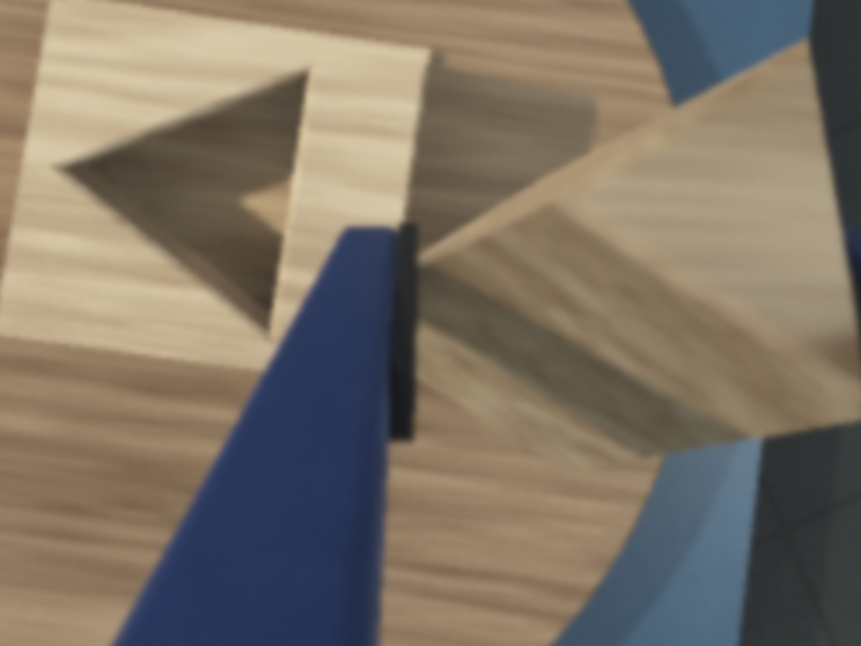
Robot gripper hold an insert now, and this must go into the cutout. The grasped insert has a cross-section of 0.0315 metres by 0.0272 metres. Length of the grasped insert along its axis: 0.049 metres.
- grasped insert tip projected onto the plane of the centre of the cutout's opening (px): (438, 279)

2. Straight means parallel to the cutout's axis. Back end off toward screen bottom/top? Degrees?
Toward screen top, 17°

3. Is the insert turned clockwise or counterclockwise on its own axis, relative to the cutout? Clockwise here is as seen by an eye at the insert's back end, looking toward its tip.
counterclockwise
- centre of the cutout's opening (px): (213, 190)
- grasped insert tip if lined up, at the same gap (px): (181, 206)

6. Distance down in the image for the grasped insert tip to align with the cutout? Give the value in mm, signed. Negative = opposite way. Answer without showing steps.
-12.4
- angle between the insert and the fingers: 46°
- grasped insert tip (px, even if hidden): (473, 322)

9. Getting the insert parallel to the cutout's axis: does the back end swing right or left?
left

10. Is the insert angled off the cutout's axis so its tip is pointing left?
yes
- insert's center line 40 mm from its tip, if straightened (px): (526, 387)
